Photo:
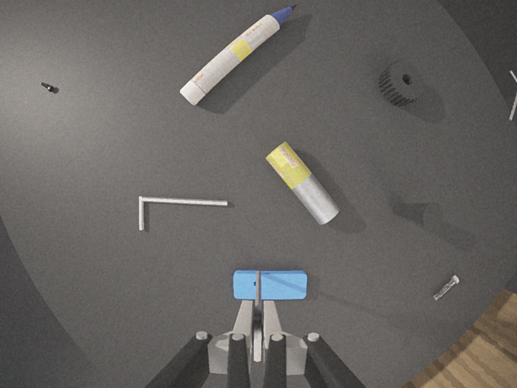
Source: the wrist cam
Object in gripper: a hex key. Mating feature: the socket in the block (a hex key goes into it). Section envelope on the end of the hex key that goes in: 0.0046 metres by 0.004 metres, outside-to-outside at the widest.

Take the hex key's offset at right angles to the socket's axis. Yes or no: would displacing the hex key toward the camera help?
No

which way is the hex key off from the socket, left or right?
right

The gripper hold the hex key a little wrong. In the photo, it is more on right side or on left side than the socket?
Right side
